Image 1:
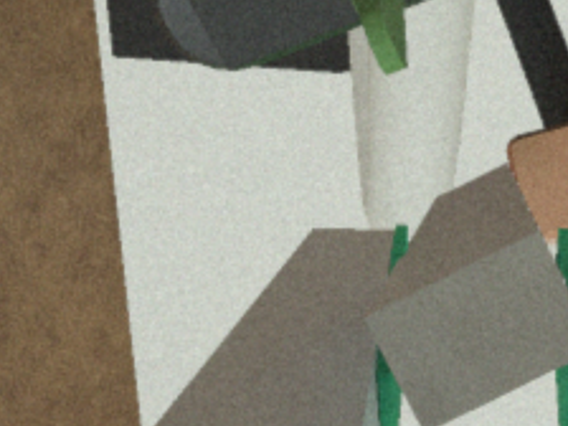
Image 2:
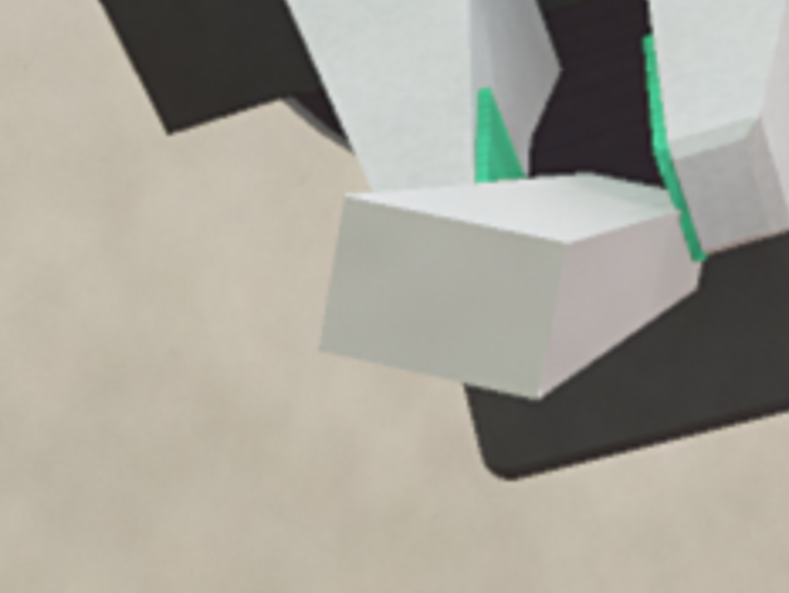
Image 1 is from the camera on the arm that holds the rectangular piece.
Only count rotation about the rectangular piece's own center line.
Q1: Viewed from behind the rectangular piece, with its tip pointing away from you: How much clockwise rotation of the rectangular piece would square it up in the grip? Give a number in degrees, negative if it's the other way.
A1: 28
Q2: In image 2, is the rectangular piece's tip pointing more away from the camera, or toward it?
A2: toward
